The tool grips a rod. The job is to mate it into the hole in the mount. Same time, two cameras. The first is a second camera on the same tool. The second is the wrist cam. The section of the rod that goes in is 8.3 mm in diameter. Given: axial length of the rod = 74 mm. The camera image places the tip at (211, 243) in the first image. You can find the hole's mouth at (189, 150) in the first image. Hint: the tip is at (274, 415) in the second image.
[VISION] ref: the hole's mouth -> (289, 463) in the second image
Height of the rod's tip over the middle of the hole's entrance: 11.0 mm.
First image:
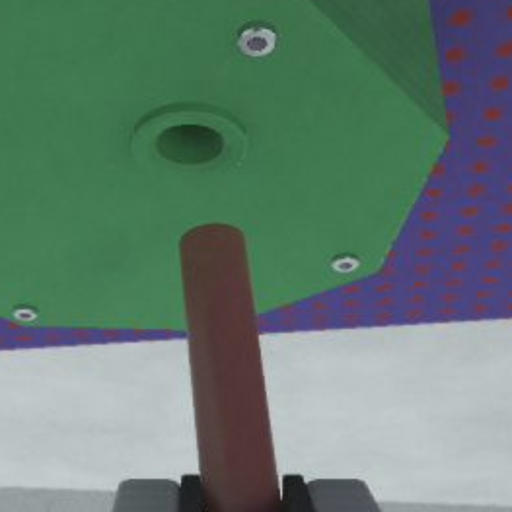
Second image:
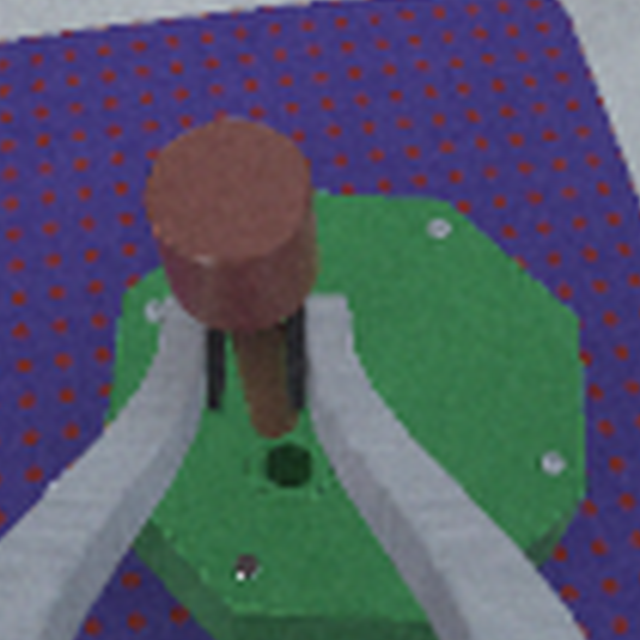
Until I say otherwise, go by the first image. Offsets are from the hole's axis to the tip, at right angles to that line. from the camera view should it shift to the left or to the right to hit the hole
to the left
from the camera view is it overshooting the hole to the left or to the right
to the right
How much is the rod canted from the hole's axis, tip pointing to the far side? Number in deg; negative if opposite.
5
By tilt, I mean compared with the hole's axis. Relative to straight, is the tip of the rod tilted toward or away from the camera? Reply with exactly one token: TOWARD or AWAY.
AWAY
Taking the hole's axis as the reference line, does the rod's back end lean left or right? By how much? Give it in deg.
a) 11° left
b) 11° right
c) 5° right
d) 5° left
c
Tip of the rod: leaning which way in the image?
Left
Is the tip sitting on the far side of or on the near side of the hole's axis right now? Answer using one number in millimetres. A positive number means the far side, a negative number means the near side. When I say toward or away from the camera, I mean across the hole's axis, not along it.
4
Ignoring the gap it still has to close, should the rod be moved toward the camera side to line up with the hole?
Yes
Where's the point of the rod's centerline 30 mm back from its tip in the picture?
(238, 475)
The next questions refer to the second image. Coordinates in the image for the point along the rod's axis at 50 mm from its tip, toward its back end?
(246, 279)
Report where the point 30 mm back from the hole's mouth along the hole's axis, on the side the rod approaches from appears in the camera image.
(293, 384)
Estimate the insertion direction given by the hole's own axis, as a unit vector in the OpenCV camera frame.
[0.00, 0.50, 0.87]
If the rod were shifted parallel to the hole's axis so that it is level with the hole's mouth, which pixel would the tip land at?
(273, 442)
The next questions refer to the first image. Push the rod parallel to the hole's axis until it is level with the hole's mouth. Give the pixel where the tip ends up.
(211, 168)
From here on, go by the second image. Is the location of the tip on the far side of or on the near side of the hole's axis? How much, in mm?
Far side, 4 mm
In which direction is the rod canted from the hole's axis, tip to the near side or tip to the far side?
Far side
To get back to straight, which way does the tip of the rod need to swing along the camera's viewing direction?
Toward the camera
